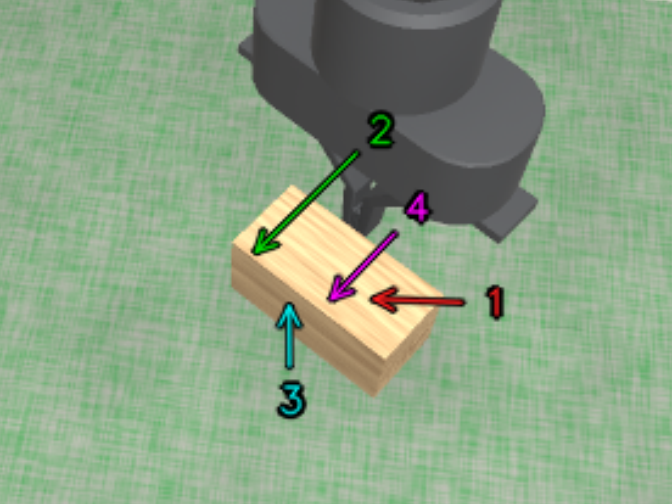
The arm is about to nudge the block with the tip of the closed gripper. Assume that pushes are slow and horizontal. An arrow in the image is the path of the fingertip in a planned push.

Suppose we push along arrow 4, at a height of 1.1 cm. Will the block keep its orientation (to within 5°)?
Yes
